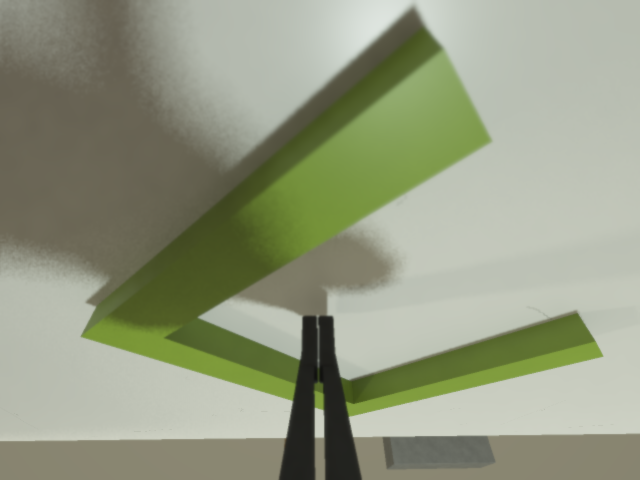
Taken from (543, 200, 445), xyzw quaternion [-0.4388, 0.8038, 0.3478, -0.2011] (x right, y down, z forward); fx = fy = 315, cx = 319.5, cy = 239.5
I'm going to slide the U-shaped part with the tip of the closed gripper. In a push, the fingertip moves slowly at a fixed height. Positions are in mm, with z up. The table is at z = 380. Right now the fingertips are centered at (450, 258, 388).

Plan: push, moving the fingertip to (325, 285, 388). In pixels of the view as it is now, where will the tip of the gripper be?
(385, 411)

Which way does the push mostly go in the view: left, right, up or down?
down

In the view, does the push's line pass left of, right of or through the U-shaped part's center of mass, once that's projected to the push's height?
Through it

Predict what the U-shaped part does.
It slides along with almost no turn.

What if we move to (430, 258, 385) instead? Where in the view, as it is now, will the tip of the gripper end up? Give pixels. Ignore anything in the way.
(342, 336)

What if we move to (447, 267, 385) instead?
(301, 328)

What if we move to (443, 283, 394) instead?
(275, 362)
